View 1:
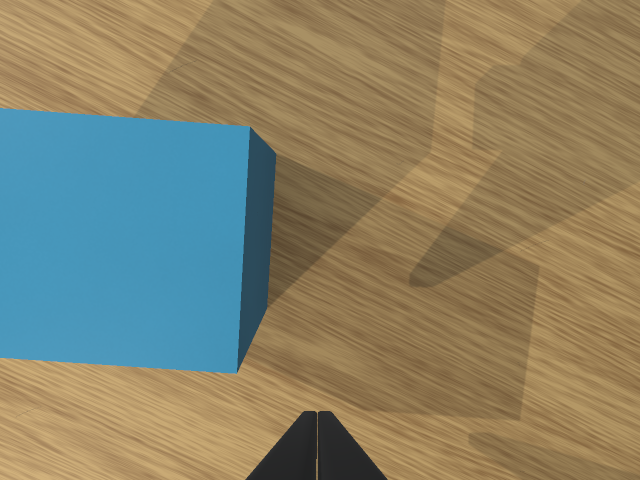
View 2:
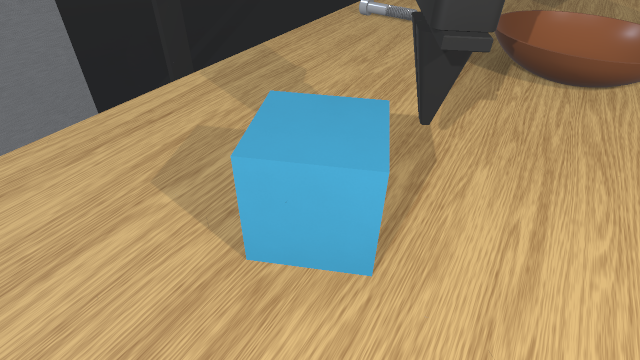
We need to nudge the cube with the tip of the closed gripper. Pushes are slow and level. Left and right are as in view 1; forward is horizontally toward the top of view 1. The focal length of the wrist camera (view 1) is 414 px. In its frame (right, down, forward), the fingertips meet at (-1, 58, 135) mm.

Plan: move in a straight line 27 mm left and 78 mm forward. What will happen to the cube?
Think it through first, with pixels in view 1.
The push goes from (317, 417) to (231, 178).
In view 1, it goes mostly up.
The center of mass is at (164, 234). Projected to the push's height, it's at (153, 236).
The push's line passes right of the center of mass.
Pushing up, right of the center of mass, turns it counterclockwise.
Answer: It slides, and turns counterclockwise by about 15° (seen from above).

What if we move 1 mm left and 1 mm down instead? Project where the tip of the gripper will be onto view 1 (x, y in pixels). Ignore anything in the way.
(315, 415)

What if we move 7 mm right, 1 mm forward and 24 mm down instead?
(336, 383)
